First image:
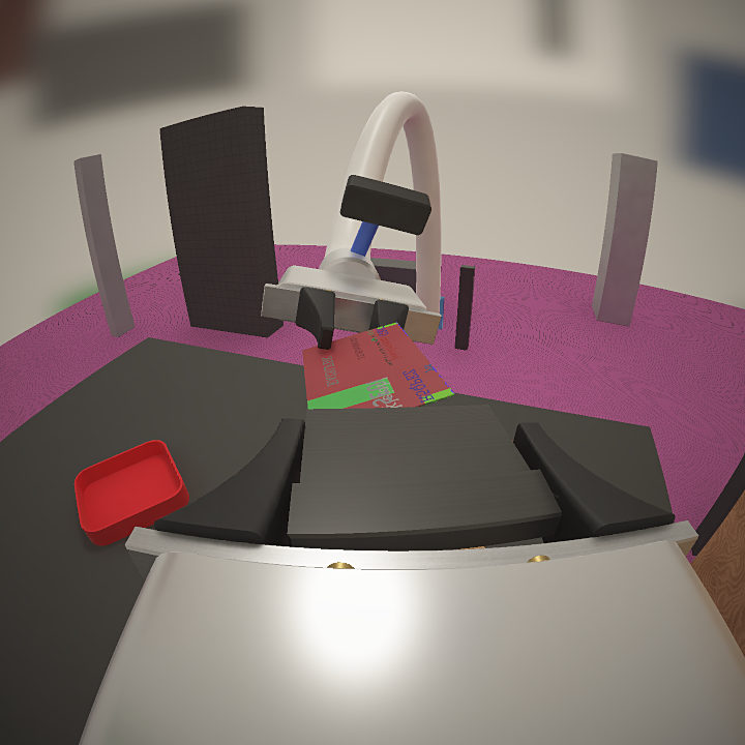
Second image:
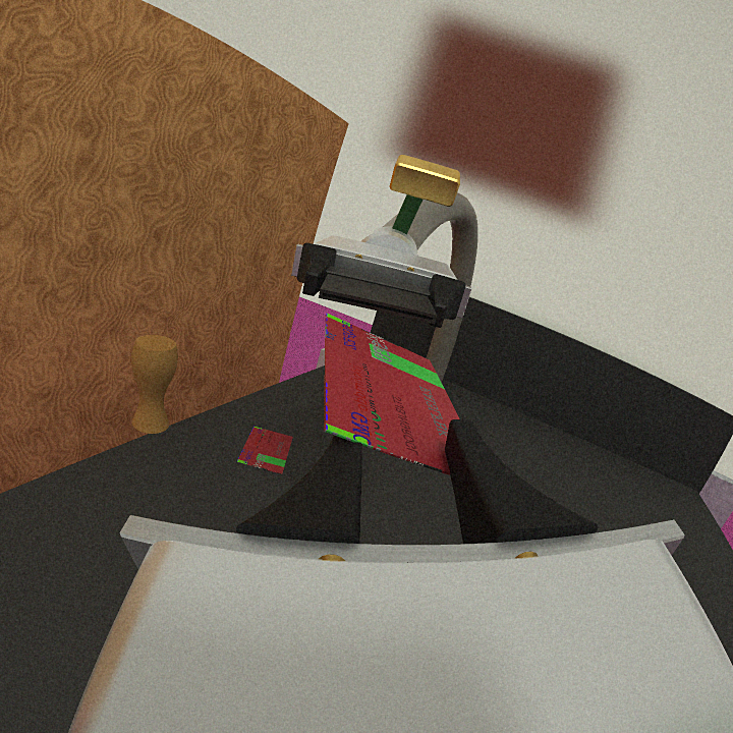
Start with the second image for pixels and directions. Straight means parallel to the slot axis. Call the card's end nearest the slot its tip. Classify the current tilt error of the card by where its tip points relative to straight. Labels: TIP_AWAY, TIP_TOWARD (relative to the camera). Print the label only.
TIP_TOWARD
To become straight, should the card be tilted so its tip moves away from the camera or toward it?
It should be tilted so its tip moves away from the camera.
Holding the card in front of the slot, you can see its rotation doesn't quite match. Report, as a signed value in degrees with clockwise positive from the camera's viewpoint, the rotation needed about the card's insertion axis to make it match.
-14.8 degrees
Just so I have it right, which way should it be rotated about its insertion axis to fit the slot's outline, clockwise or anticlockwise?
Anticlockwise
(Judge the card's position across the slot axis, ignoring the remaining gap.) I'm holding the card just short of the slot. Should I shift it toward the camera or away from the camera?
I should shift it toward the camera.
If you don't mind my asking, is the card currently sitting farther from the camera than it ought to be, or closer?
farther
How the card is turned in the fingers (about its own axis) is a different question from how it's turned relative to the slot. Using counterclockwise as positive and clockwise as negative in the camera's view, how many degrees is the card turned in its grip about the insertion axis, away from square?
-25.2°
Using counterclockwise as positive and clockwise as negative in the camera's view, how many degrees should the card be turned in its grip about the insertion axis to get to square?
+25.2°
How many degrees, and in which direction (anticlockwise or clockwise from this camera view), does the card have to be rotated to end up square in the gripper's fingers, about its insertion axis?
25.2°, anticlockwise
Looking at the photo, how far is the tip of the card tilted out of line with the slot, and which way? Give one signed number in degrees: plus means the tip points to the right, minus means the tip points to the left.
-5.5°
